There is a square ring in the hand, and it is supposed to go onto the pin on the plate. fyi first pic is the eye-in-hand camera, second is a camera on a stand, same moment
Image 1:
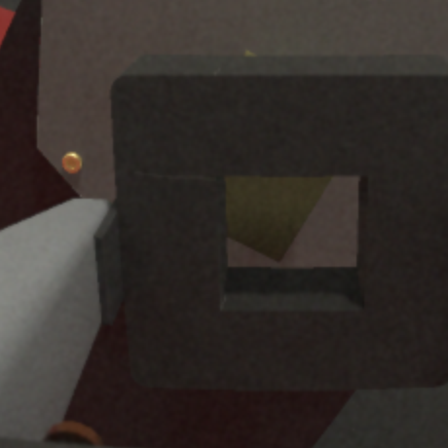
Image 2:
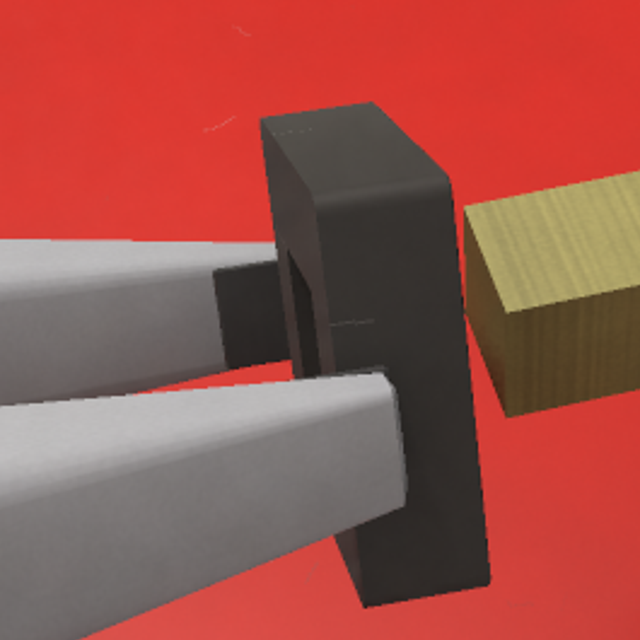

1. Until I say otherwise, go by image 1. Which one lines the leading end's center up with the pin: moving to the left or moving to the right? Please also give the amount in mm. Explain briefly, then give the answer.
Leading end at [292, 208], pin at [256, 194]
Gap along the axis ≈ 9.0 mm
Pushed straight on, it lands at [291, 187]
Its miss has a component of 34.5 px to the right
Scale that way ≈ 5.57 px/mm
Offset = 34.5 / 5.57 = 6.2 mm
Final answer: 6.2 mm left
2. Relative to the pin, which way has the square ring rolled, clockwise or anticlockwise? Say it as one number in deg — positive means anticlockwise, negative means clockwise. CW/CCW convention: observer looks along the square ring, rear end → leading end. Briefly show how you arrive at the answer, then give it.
Across its leading end, its midline runs from [137, 206] to [446, 206]
Matched to the pin, that would run from [153, 134] to [423, 273]
So it's rolled about 29° anticlockwise
Final answer: +29
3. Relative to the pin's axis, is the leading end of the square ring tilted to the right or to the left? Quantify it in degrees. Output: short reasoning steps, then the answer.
Leading end at [292, 208]
10 mm back along its center line: [292, 230]
If it were straight, that would be at [292, 233]
The difference has a component of 0.7 px to the left
At about 6.35 px/mm, that's 0.7 / 6.35 = 0.1 mm
Its rear end leans asin(0.1 / 10) = 1° that way, so its leading end points to the right
Final answer: 1° right
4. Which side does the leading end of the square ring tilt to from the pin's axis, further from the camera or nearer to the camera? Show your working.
If it were straight, the square ring would be seen about 24° from end-on
It's seen about 21° from end-on
Its rear end leans 24 - 21 = 3° nearer to the camera, so its leading end points further from the camera
Final answer: further
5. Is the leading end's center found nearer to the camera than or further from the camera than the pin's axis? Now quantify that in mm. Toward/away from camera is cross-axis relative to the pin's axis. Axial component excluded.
1.5 mm nearer
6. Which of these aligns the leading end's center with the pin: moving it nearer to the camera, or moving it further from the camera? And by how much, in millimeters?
1.5 mm further
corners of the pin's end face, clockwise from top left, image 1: [233, 120], [335, 173], [279, 262], [180, 213]
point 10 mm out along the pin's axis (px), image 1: [255, 217]
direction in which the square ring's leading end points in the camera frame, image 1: [0.00, -0.16, 0.99]
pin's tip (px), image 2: [484, 313]
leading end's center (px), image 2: [428, 330]
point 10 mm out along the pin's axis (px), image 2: [413, 328]
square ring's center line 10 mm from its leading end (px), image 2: [354, 342]
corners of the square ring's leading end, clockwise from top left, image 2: [371, 98], [451, 175], [493, 592], [411, 450]
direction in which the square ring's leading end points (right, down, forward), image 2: [0.98, -0.16, 0.14]
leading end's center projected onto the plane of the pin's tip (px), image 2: [494, 316]
